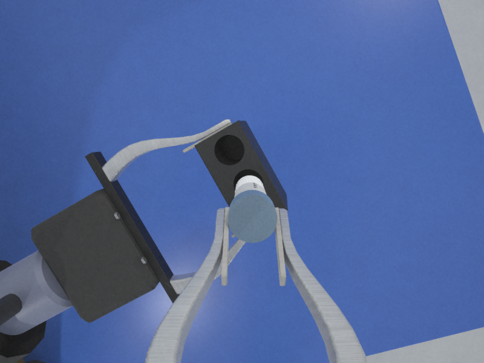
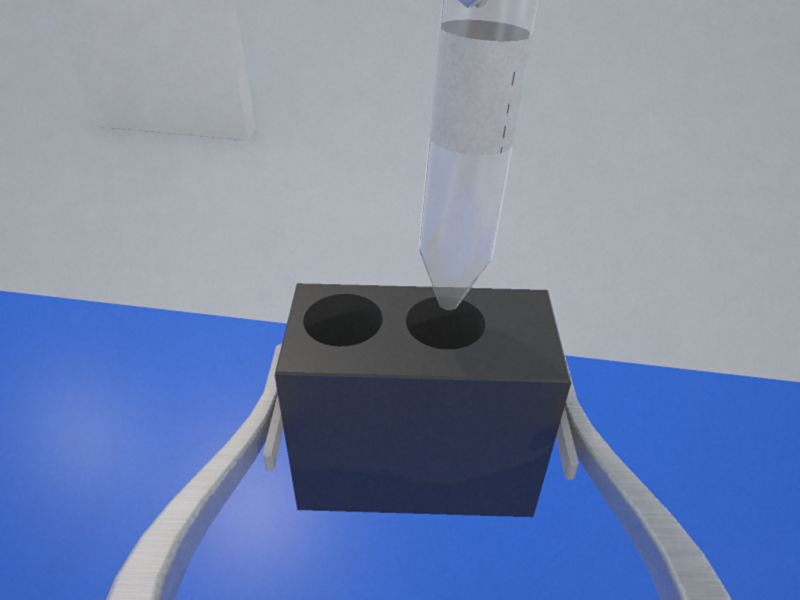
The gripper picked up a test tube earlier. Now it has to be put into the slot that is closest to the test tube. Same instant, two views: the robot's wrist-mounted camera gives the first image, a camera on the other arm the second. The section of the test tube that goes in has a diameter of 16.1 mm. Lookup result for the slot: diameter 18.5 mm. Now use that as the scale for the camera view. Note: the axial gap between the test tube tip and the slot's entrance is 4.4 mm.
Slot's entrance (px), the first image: [248, 184]
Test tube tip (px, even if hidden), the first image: [249, 185]
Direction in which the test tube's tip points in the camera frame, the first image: [0.00, -0.16, 0.99]
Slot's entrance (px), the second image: [445, 321]
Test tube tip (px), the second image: [448, 304]
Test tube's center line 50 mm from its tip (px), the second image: [478, 82]
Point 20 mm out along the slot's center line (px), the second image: [451, 251]
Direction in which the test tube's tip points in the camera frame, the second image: [-0.07, 0.82, 0.57]
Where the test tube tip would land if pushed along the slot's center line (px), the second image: [447, 319]
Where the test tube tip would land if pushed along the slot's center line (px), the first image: [249, 184]
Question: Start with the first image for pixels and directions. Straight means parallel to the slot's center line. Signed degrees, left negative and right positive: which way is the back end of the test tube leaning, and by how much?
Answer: +6°
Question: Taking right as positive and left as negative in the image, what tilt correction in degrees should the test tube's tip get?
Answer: 6°
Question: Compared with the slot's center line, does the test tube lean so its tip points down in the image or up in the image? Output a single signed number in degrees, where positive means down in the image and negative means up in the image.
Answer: 0
